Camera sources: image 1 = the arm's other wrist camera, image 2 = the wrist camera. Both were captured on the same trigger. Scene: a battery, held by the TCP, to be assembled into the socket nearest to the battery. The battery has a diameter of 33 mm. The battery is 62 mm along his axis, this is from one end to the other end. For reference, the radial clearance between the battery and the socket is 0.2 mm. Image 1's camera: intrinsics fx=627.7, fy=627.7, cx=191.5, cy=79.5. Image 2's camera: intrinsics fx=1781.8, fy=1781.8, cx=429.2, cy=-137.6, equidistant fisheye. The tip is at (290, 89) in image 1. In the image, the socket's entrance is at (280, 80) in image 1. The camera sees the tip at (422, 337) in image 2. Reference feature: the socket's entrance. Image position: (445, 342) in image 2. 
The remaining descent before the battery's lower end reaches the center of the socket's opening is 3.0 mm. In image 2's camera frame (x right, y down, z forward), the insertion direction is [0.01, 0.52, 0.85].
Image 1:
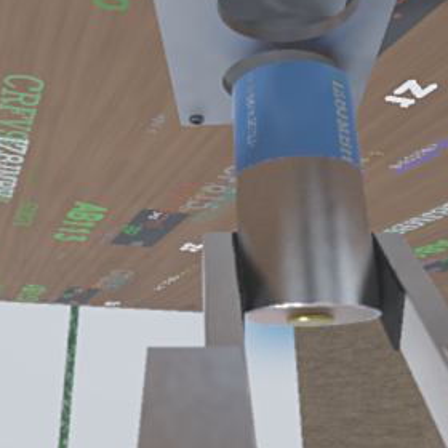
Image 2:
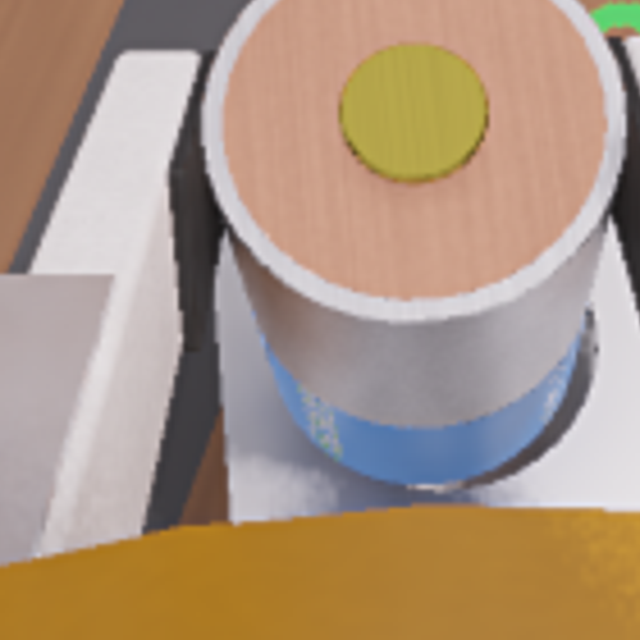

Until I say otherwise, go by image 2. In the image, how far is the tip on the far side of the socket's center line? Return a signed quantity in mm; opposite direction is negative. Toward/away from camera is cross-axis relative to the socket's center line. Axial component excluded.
-0.3

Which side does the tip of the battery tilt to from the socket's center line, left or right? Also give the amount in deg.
0 deg
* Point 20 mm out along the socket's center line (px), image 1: (285, 145)
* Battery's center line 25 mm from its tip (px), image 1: (297, 172)
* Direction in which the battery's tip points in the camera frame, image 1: [0.00, -0.87, 0.48]
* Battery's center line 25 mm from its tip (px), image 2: (419, 264)
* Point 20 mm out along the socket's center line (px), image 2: (446, 286)
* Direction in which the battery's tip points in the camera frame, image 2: [0.01, 0.52, 0.85]
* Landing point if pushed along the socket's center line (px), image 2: (422, 345)
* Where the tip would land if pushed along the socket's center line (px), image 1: (289, 80)
